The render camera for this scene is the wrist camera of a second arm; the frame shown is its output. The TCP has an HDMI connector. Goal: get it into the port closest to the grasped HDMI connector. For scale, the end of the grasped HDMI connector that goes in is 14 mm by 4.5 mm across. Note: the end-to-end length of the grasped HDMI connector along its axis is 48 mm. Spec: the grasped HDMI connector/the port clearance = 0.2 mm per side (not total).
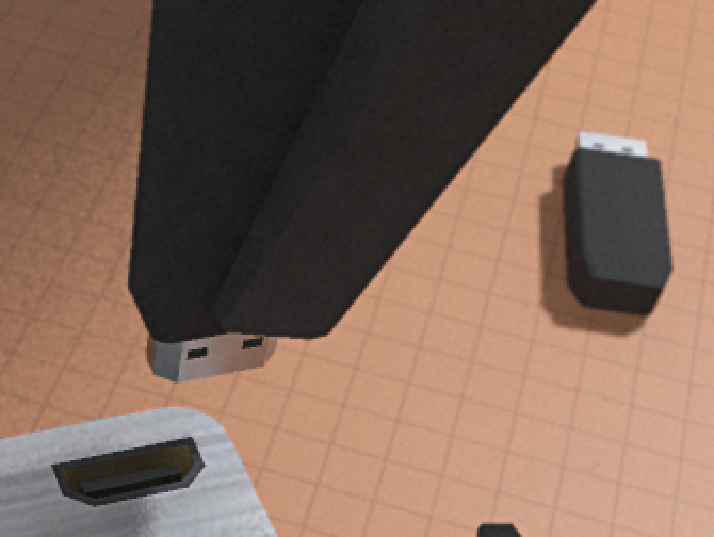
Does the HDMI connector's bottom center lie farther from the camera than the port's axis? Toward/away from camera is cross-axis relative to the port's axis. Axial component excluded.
yes

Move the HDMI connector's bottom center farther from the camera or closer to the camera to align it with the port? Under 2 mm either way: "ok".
closer

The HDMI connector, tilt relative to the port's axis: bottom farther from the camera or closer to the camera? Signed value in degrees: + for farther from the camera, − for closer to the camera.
0.2

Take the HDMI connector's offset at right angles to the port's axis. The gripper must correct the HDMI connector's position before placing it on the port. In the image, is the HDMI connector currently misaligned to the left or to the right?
To the right

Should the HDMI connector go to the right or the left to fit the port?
It should go to the left.
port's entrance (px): x=132, y=473
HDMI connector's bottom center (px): x=213, y=361
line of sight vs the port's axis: 40.5 deg
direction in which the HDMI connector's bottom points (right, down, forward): [-0.07, 0.60, 0.80]
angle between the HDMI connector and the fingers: 18.7 deg
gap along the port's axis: 8.8 mm
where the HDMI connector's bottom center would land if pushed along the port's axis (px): x=204, y=417
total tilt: 0.3 deg
